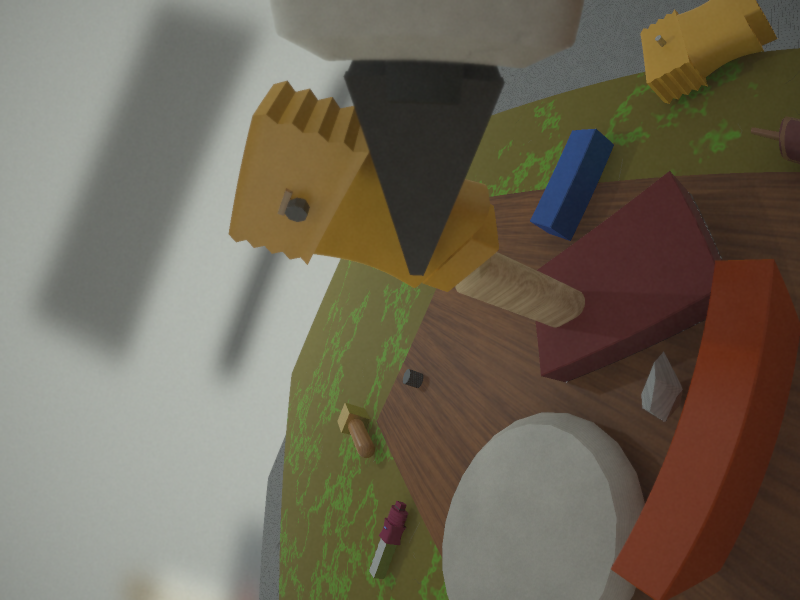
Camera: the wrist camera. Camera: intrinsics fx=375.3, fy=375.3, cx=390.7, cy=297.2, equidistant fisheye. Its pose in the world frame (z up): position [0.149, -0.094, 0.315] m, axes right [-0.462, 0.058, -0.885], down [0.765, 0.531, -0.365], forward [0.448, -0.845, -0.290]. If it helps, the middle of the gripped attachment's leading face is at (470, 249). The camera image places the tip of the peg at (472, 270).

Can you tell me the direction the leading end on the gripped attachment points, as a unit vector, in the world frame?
[-0.04, -0.08, -1.00]
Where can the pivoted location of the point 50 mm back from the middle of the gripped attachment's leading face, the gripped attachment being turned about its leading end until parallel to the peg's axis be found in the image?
(344, 199)
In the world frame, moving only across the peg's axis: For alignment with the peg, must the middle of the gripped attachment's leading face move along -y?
Yes
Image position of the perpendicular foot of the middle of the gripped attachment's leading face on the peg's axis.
(455, 263)
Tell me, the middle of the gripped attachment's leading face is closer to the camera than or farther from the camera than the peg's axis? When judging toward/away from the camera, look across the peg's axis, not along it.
Closer
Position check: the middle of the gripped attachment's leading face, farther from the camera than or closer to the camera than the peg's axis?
Closer
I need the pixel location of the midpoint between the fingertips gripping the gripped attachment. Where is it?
(418, 243)
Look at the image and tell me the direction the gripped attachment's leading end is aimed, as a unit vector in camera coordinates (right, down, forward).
[0.90, 0.29, 0.34]
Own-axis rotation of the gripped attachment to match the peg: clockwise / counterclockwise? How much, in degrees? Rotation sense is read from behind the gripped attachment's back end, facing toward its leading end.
0 degrees
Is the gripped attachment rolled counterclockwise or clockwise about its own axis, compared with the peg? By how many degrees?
0 degrees
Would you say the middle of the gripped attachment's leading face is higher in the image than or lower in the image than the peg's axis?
Higher
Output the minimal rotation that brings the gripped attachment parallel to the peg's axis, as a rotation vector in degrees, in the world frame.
[0, 0, 0]
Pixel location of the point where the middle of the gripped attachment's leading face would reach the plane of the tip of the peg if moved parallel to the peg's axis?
(487, 257)
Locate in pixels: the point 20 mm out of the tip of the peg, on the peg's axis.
(429, 253)
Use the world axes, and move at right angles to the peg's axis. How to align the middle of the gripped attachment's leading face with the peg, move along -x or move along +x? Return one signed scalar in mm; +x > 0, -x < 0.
9.0
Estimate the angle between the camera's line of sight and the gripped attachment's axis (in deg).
61 degrees
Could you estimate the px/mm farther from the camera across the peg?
1.3
